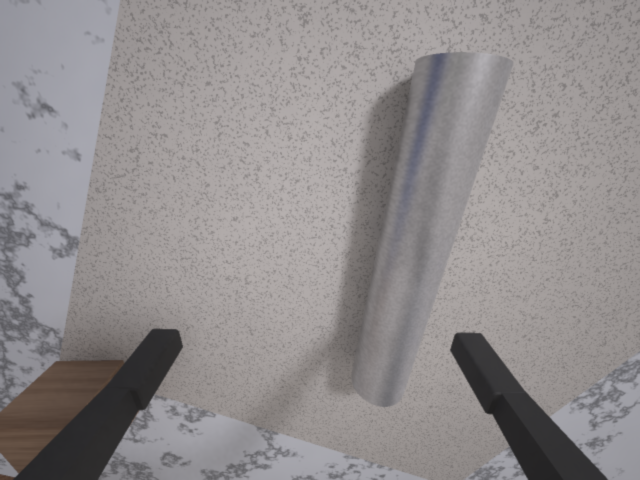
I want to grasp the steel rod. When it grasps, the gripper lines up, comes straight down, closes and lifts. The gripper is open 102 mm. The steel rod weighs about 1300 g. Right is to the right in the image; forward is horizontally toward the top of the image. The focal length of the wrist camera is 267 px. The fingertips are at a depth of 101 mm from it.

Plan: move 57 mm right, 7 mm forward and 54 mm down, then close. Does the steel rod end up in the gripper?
Yes

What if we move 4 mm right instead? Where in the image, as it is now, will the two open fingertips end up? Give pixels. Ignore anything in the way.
(193, 338) and (463, 341)

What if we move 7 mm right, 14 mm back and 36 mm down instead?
(233, 306) and (428, 309)

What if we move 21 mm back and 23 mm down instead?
(213, 335) and (421, 338)

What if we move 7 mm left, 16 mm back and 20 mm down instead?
(193, 332) and (410, 335)

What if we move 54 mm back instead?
(206, 427) and (428, 430)

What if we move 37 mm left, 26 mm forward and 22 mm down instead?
(103, 250) and (351, 253)

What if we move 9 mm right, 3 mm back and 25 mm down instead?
(227, 303) and (444, 306)
